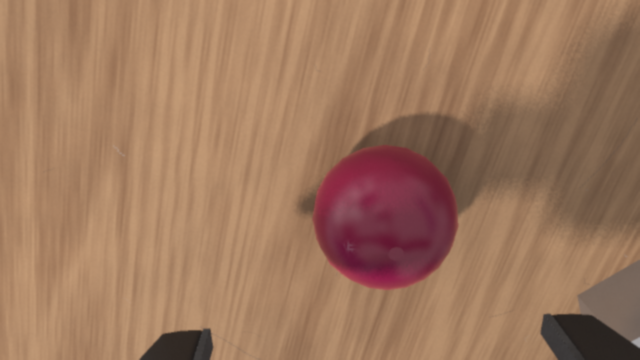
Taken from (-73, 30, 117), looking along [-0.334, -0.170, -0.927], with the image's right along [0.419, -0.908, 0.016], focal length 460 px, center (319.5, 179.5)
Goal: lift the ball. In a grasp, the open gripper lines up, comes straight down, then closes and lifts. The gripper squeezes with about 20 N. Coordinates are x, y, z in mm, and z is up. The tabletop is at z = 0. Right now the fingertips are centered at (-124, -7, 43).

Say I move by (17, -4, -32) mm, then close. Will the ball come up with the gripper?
Yes.

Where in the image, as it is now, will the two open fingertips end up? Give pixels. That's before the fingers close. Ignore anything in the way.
(277, 205) and (535, 194)

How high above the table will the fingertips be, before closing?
11 mm
